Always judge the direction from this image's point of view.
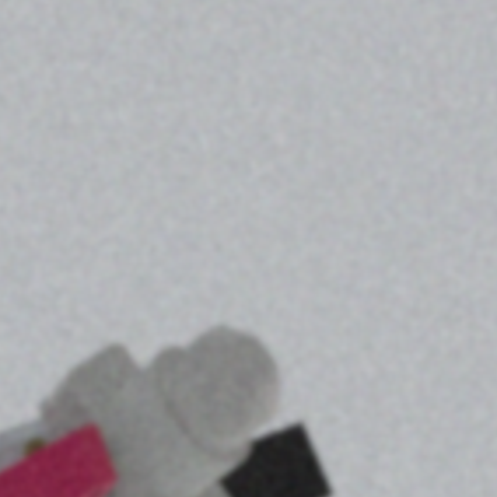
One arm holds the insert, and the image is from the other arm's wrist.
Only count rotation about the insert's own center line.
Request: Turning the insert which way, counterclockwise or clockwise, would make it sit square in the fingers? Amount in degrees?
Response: 13.5° clockwise

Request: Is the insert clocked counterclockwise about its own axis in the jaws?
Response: Yes
